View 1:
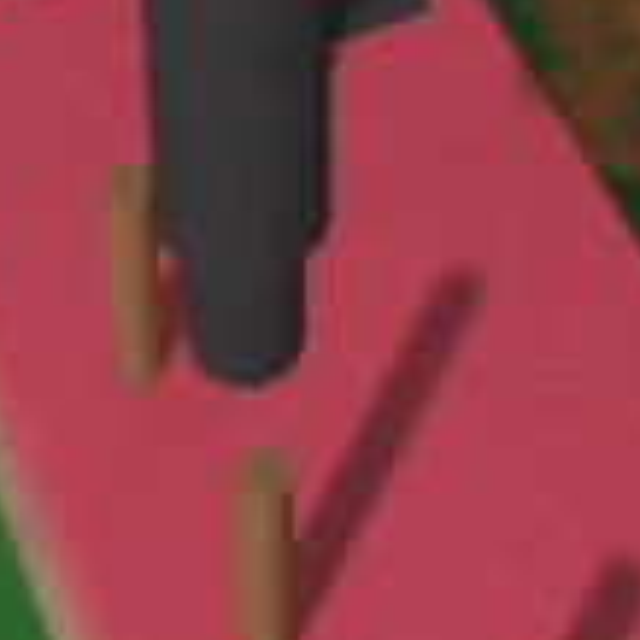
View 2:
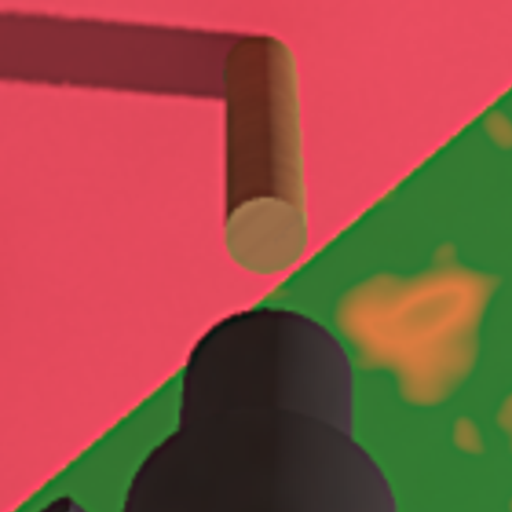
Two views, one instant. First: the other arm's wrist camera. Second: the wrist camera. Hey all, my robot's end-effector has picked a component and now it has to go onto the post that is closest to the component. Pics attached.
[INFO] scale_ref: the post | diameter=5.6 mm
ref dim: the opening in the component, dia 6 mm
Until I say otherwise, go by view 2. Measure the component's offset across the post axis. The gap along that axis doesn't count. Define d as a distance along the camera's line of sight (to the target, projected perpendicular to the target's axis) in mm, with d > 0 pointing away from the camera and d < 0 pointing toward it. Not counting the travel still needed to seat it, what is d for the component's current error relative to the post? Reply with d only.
1.2
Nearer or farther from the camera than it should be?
farther
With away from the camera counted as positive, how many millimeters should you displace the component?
-1.2 mm
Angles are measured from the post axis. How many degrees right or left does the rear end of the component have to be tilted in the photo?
2° right.
